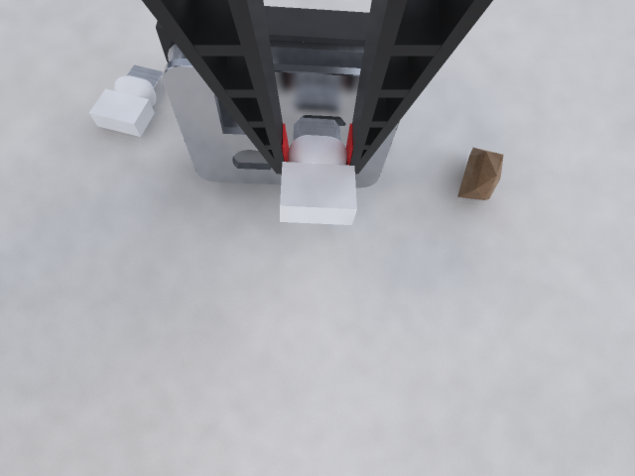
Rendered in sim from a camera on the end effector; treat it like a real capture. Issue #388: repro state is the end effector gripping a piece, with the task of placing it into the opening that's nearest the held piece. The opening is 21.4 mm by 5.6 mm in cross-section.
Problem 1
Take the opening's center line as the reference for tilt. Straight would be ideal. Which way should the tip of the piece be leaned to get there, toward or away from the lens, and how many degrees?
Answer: Toward the lens, 3°
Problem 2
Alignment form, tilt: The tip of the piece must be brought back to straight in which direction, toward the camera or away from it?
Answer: The tip must be brought back 3° toward the camera.
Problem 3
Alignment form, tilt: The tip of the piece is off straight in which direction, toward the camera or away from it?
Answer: The tip is off straight by 3° away from the camera.
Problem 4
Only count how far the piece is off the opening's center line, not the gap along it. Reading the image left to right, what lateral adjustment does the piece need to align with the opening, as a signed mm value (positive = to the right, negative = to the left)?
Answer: +1.8 mm
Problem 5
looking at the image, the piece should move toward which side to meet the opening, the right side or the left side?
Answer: the right side
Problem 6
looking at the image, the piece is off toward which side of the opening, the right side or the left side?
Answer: the left side
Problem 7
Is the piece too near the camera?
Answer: Yes
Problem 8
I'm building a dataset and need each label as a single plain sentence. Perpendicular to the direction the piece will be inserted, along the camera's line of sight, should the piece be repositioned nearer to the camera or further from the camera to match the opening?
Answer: It should be repositioned further from the camera.
